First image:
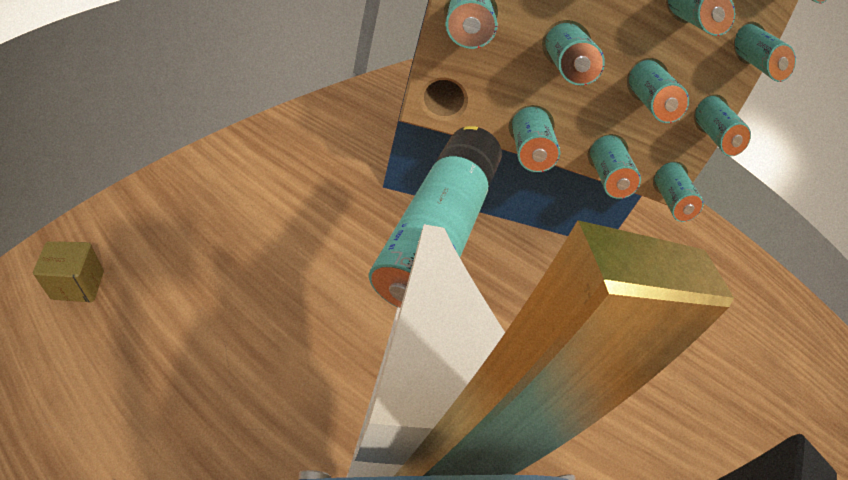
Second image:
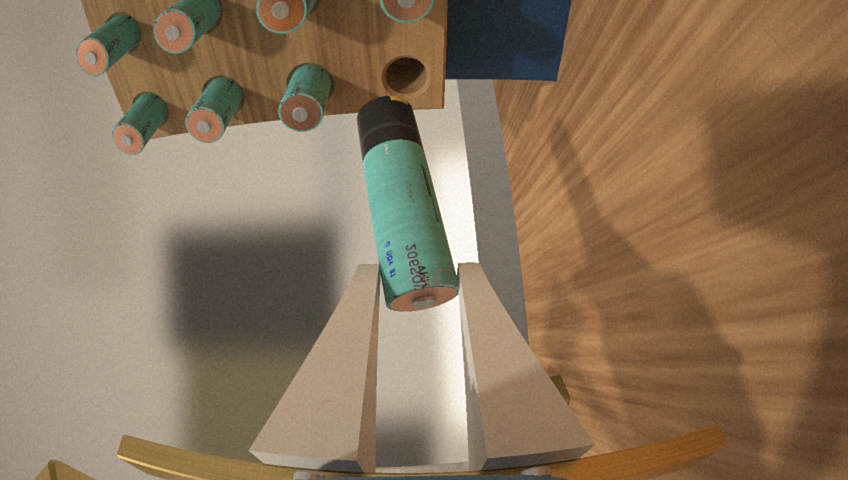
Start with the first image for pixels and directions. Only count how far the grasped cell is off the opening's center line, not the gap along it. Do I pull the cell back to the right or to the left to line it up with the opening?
left

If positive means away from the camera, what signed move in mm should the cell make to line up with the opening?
+6.9 mm

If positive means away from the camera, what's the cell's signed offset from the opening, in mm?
-6.9 mm

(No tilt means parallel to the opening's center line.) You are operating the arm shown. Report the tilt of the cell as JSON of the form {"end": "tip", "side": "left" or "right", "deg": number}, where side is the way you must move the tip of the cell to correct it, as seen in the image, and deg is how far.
{"end": "tip", "side": "left", "deg": 16}

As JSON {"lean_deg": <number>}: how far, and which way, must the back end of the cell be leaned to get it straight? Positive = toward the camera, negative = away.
{"lean_deg": 4}
